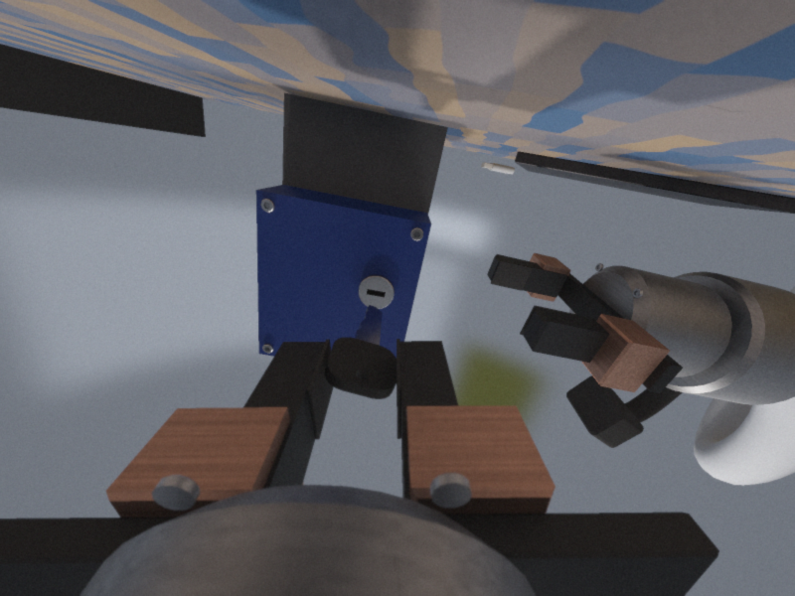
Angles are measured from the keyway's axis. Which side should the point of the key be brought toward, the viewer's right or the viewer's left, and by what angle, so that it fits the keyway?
The viewer's right, 3°

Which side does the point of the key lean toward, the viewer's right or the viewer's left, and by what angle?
The viewer's left, 3°

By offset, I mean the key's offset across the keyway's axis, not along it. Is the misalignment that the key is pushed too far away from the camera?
No

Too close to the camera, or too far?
Too close.

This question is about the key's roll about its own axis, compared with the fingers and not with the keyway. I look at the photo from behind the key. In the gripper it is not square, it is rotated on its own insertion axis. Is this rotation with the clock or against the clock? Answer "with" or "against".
with

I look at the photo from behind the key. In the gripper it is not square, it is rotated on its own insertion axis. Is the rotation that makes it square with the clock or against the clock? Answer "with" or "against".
against

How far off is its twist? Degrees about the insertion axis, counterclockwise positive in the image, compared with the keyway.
-9

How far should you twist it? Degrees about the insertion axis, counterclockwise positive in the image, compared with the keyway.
+9

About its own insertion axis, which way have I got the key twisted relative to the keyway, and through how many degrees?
Clockwise, through 9 degrees.
